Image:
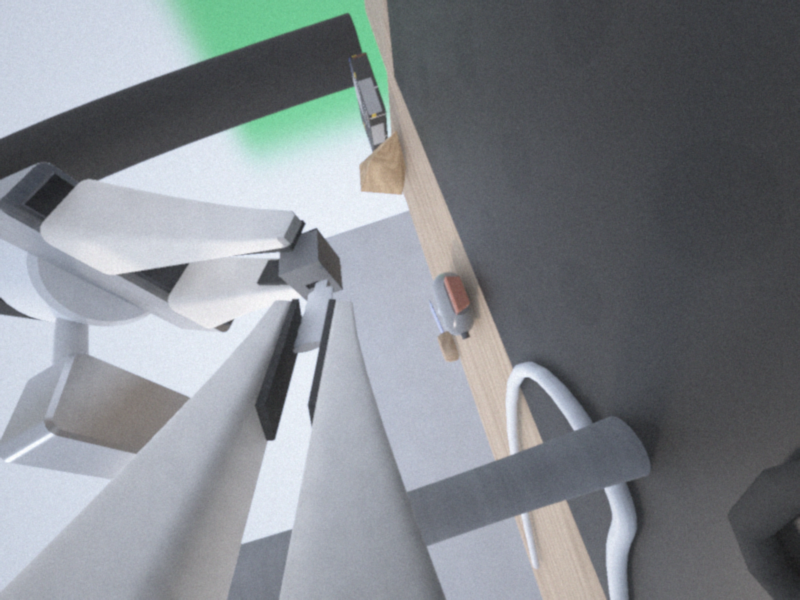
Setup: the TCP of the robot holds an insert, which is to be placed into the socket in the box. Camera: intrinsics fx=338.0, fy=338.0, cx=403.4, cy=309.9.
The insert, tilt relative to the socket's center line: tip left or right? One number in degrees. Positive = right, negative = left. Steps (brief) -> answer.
Tip at [323, 283]
30 mm back along its center line: [309, 342]
If it were straight, that would be at [327, 361]
The difference has a component of 17.5 px left
At about 3.63 px/mm, that's 17.5 / 3.63 = 4.8 mm
Its tail end leans asin(4.8 / 30) = 9° that way, so its tip points right
So: 9

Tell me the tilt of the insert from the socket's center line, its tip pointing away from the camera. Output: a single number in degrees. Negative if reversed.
17

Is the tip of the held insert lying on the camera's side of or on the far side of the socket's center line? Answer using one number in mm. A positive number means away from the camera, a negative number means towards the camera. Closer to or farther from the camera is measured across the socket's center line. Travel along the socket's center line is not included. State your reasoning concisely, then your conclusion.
Tip at [323, 283], socket at [313, 285]
Gap along the axis ≈ 2.4 mm
Pushed straight in, it lands at [323, 277]
Its miss has a component of 7.3 px towards the camera
Scale that way ≈ 1.84 px/mm
Offset = 7.3 / 1.84 = 4.0 mm
So: -4.0

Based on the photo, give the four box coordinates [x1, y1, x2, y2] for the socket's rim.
[305, 280, 321, 289]

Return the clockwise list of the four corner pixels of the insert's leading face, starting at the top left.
[316, 282], [327, 278], [330, 283], [318, 287]

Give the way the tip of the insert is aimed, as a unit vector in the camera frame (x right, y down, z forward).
[-0.06, -0.61, 0.79]

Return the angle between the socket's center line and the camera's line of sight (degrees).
50
